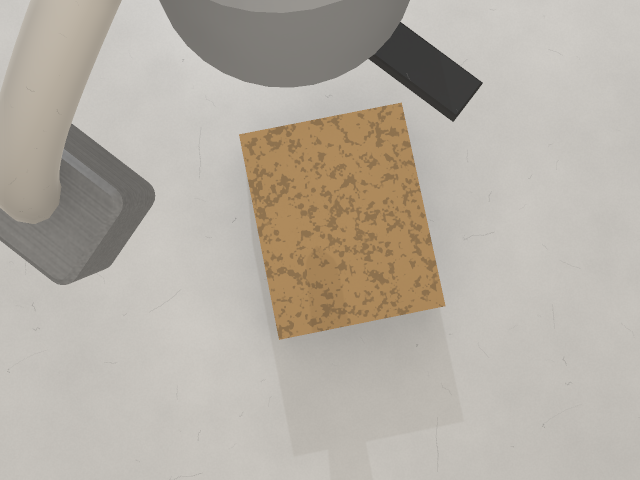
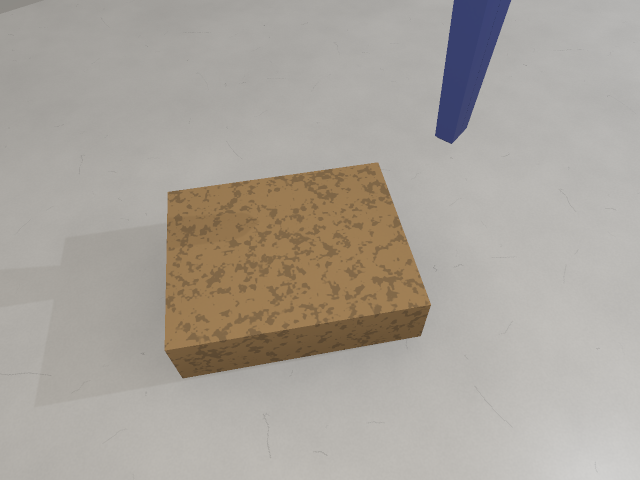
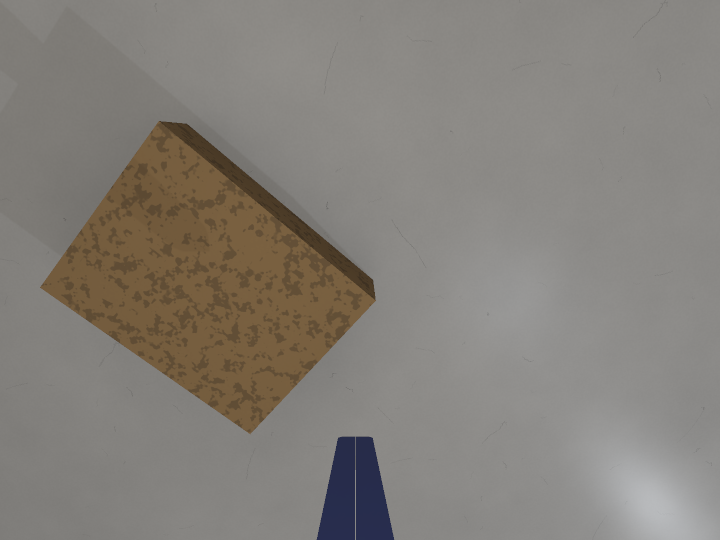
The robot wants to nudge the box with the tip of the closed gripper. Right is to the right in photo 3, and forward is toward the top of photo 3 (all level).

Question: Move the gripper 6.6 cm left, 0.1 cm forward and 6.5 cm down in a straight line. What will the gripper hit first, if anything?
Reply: The box
